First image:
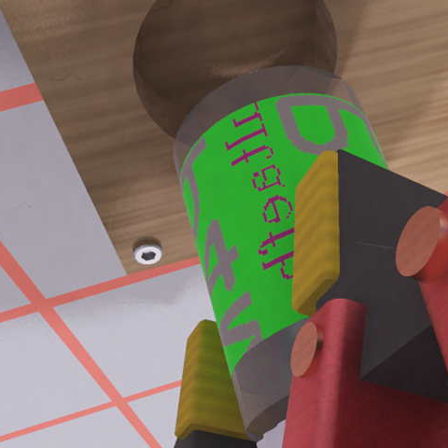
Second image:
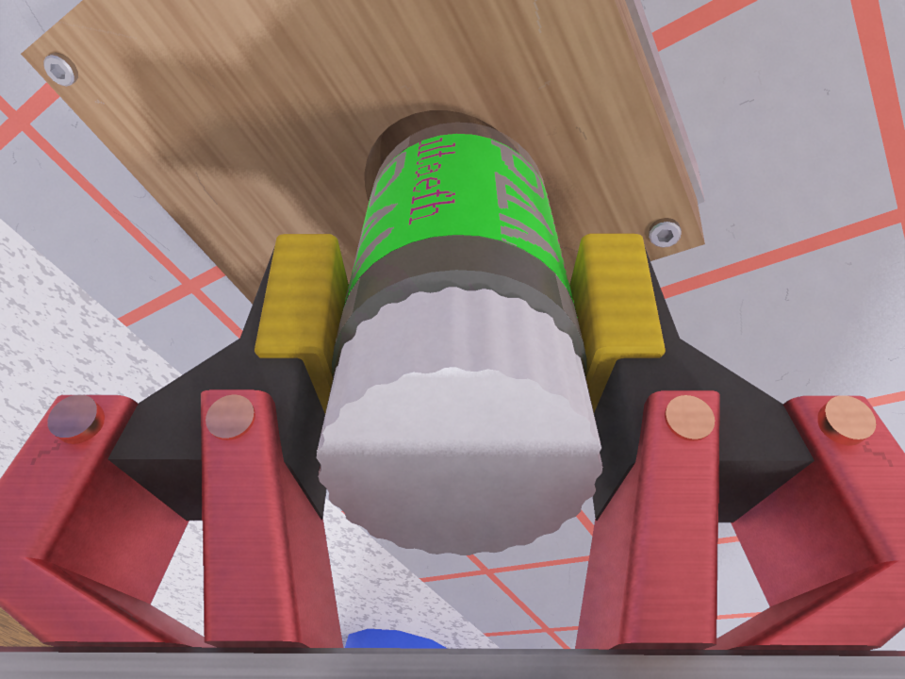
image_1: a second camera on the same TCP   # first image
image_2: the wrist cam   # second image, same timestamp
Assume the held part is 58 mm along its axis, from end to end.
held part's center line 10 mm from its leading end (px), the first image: [285, 186]
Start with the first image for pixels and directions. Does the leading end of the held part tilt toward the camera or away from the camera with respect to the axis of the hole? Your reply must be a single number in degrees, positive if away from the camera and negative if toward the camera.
-11
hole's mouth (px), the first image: [239, 68]
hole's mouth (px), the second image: [446, 192]
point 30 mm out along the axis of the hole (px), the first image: [294, 205]
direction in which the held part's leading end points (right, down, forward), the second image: [0.01, -0.62, 0.78]
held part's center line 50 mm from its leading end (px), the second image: [459, 417]
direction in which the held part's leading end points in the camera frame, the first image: [-0.29, -0.89, 0.36]
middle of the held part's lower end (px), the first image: [267, 133]
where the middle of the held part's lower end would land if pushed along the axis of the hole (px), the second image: [467, 176]
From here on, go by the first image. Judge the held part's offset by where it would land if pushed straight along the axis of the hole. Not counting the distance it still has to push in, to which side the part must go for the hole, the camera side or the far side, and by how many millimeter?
To the camera side, 5.4 mm.
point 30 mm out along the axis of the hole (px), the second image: [409, 296]
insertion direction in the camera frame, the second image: [0.18, -0.68, 0.71]
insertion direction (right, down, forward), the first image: [-0.30, -0.80, 0.53]
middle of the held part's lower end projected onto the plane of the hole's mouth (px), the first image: [252, 96]
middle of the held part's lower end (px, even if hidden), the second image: [458, 203]
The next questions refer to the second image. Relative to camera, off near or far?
Near
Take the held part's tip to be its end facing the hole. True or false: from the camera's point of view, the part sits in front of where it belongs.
True
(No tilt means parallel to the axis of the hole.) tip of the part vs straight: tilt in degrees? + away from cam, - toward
+8°
